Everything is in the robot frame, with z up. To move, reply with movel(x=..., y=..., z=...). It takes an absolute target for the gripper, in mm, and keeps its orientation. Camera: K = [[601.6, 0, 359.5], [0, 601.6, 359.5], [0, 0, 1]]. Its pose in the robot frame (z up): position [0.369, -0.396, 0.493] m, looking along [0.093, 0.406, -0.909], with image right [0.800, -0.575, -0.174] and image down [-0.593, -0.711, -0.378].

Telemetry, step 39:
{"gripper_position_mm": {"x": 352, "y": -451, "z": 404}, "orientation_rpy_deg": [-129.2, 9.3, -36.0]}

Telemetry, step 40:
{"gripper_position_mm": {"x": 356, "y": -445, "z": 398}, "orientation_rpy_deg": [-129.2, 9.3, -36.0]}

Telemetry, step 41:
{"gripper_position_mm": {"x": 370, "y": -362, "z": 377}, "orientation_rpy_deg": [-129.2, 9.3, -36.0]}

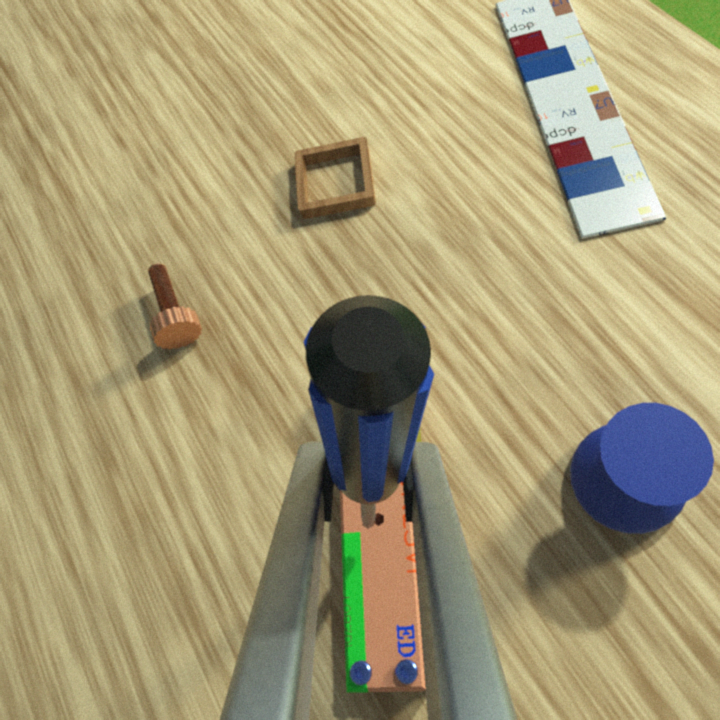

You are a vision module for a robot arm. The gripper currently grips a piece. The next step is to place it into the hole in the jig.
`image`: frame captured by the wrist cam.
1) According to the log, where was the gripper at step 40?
{"x": 356, "y": -445, "z": 398}

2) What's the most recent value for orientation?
[-129.2, 9.3, -36.0]

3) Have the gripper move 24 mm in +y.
movel(x=370, y=-338, z=377)
